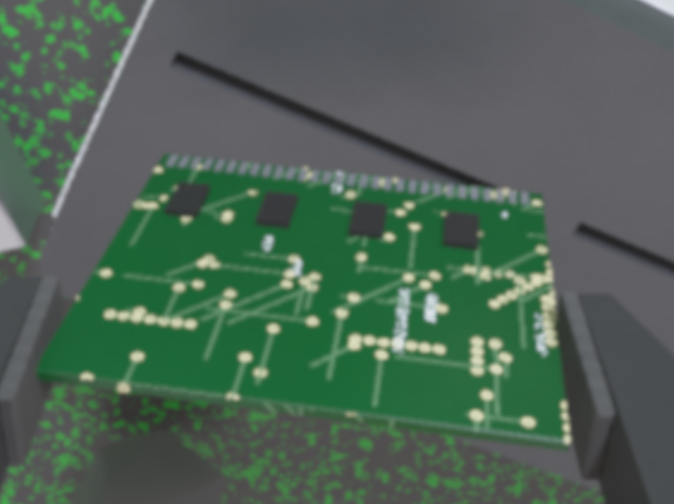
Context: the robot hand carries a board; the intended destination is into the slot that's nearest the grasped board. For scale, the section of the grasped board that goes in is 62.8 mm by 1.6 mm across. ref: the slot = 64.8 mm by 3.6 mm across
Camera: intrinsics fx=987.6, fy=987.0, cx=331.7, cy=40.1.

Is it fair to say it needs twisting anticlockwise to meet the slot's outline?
No

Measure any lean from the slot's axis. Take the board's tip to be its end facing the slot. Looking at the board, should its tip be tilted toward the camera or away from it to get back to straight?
toward

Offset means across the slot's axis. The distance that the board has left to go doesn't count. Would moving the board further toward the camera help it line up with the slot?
No

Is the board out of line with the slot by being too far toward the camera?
Yes

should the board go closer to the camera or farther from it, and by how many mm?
farther from the camera, 1 mm

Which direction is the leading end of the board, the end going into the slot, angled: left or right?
right

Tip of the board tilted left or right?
Right

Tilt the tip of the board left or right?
Left

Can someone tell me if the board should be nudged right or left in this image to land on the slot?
It should be nudged left.

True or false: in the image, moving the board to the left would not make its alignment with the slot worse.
True
